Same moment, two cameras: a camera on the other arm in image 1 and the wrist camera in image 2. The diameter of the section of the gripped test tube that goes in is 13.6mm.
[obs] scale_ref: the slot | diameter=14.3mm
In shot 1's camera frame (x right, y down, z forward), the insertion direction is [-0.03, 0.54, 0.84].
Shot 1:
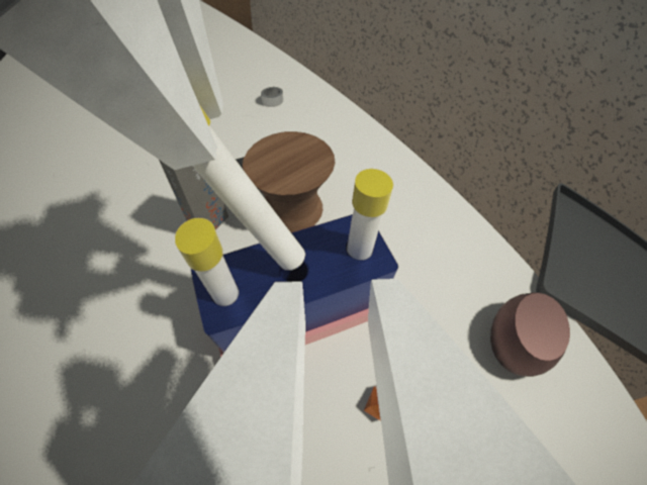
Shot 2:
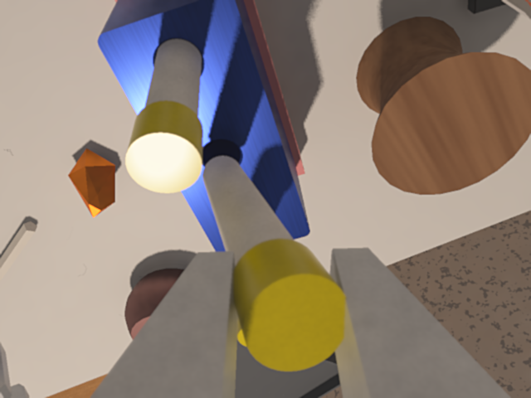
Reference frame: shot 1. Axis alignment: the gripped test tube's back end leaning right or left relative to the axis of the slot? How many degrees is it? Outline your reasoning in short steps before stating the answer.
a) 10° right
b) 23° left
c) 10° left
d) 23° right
Tip at (293, 259)
50 mm back along its center line: (235, 189)
If it were straight, that would be at (286, 190)
The difference has a component of 52.4 px left
At about 2.63 px/mm, that's 52.4 / 2.63 = 19.9 mm
Its back end leans asin(19.9 / 50) = 23° that way, so its tip points right
=> b

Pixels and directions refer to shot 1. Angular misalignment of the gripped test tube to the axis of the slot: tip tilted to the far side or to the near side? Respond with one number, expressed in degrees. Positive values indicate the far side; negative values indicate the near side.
-10
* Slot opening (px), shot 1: (294, 269)
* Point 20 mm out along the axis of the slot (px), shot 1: (291, 249)
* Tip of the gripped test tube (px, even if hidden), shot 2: (222, 174)
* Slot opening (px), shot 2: (221, 156)
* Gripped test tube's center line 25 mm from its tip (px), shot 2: (232, 195)
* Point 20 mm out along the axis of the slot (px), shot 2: (221, 192)
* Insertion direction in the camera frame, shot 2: [-0.08, -0.66, 0.74]
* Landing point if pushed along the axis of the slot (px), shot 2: (221, 156)
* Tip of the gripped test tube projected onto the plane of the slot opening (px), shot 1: (294, 269)
